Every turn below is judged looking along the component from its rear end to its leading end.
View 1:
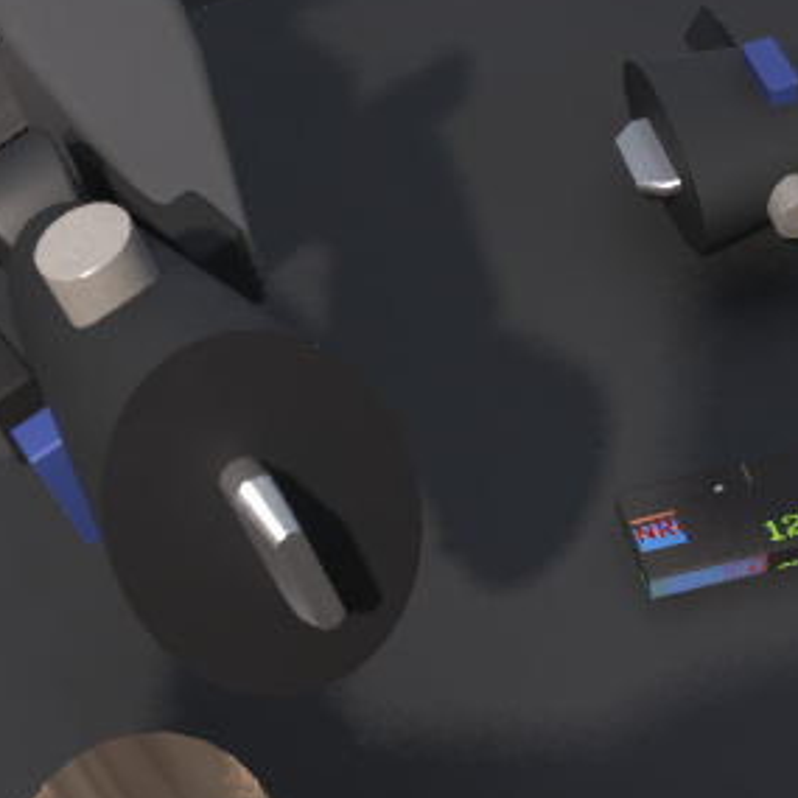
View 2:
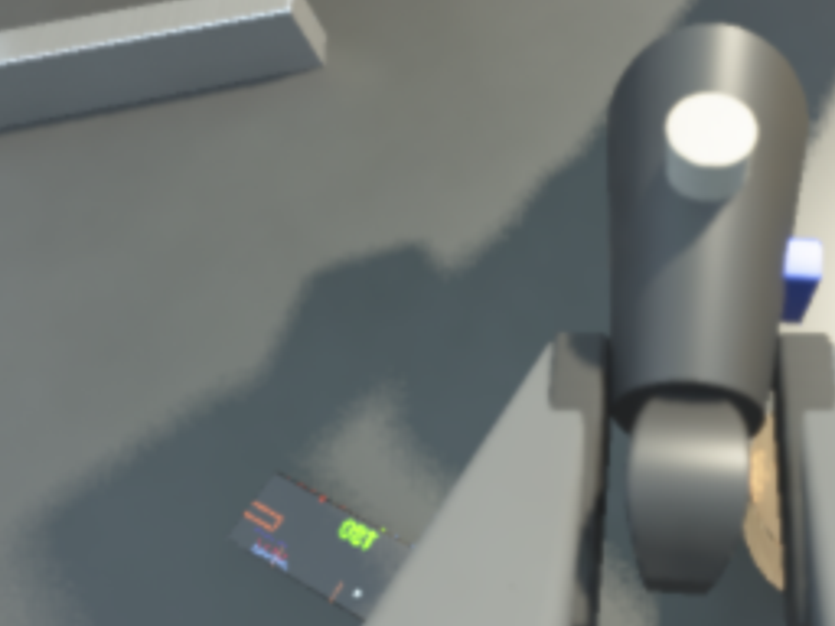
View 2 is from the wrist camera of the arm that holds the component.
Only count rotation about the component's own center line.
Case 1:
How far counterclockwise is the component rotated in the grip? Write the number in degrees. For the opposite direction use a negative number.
-2
